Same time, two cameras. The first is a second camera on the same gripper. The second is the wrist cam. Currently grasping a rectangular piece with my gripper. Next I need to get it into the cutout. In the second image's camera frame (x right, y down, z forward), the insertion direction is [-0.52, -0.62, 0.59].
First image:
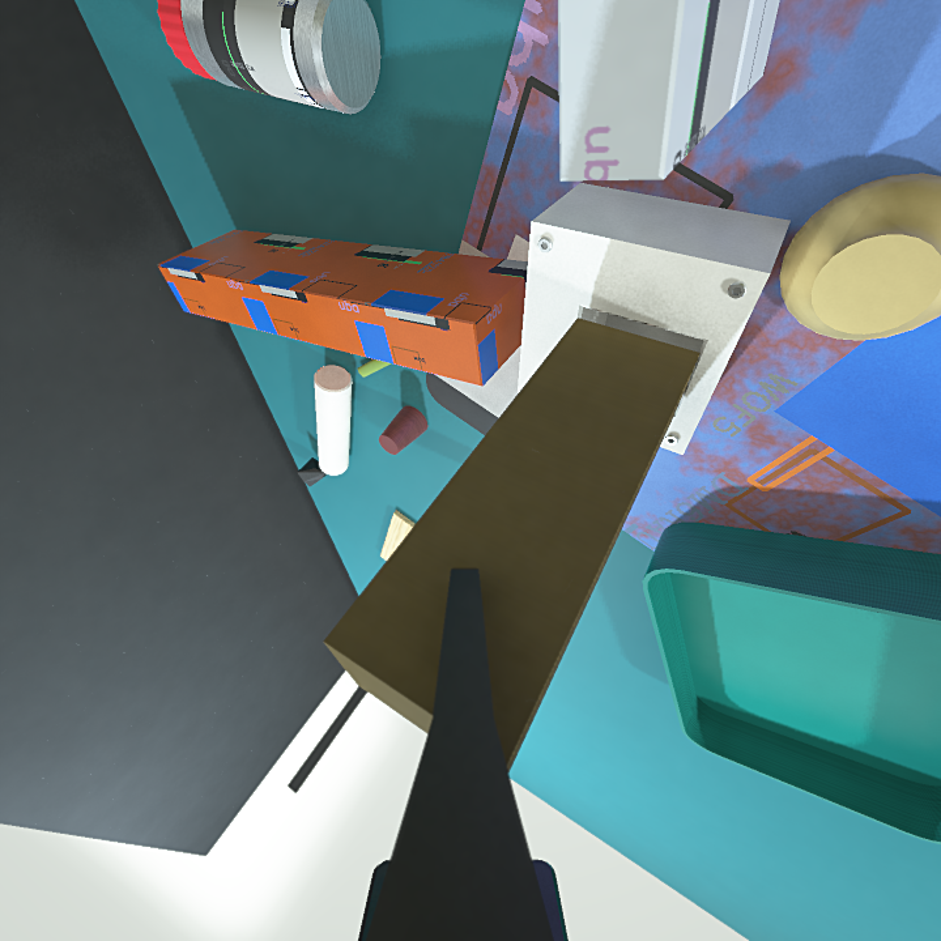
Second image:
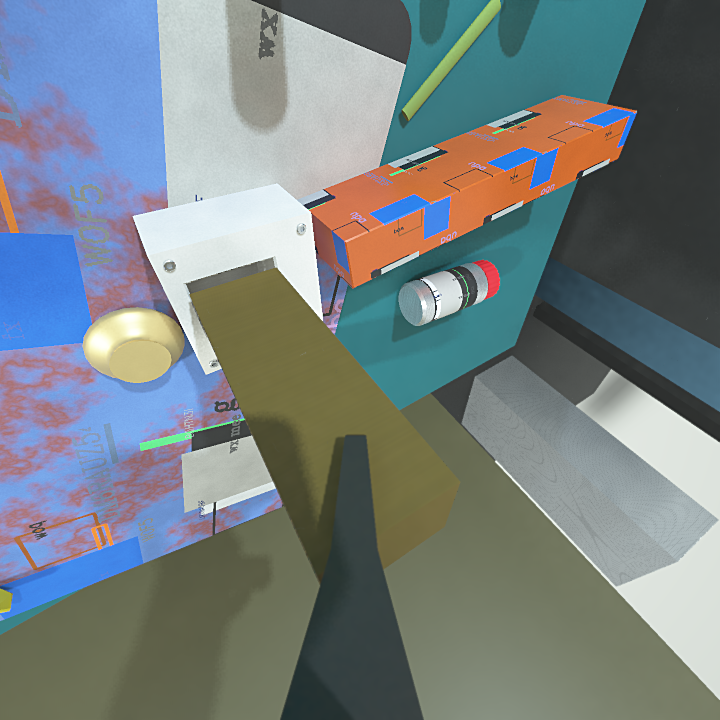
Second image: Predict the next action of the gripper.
Tilt the rectangular piece's back end 2 deg away from the camera, pivoting on its tip. Move the rectangular piece 1.0 mm right and 0.5 mm toward the camera. Then push it straight in.
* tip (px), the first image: (625, 371)
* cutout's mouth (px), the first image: (628, 362)
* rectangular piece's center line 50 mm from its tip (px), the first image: (560, 479)
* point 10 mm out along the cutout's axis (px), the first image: (618, 378)
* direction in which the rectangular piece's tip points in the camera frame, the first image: [0.51, -0.67, 0.53]
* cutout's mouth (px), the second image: (240, 298)
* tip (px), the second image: (243, 306)
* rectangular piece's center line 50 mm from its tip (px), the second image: (287, 378)
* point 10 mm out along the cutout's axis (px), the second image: (247, 309)
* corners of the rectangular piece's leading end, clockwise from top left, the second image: (188, 294), (276, 267), (287, 317), (211, 345)
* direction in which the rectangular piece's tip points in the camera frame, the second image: [-0.51, -0.59, 0.62]
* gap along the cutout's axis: 5.9 mm
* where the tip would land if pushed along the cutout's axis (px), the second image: (238, 299)
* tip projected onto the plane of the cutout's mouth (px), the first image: (631, 361)

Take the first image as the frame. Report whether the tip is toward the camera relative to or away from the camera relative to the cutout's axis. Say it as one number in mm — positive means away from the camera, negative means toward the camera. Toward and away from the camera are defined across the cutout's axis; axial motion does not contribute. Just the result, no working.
-0.9
